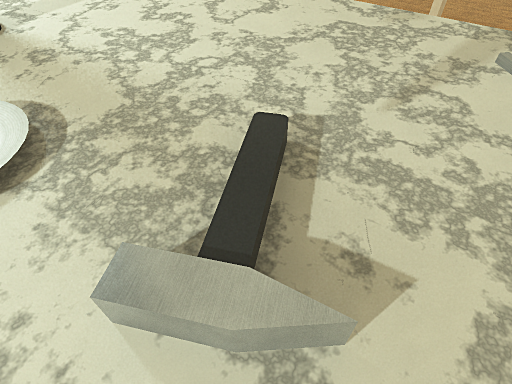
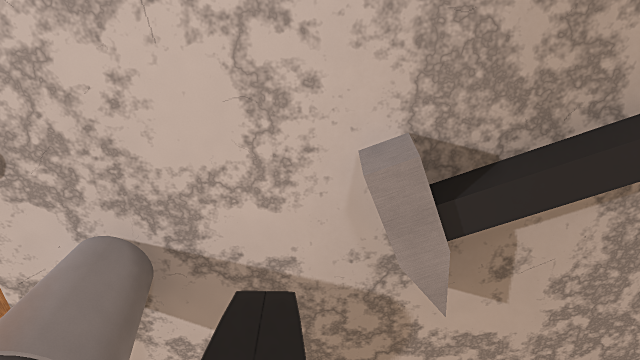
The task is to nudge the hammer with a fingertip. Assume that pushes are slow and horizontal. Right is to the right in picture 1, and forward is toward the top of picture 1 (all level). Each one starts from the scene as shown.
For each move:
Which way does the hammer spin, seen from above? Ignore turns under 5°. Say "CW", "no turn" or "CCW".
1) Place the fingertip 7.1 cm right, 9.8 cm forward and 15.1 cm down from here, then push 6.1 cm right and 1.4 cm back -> CW
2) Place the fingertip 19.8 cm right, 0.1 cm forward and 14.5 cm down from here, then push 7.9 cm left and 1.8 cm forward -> CW
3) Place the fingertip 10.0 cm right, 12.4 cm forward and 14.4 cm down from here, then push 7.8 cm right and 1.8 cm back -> CW
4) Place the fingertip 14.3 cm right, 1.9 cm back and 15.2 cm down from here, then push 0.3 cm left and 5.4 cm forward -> CCW
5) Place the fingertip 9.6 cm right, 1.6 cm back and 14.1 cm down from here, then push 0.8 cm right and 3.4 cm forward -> no turn
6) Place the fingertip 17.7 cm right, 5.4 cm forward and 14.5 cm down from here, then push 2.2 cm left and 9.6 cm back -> CW
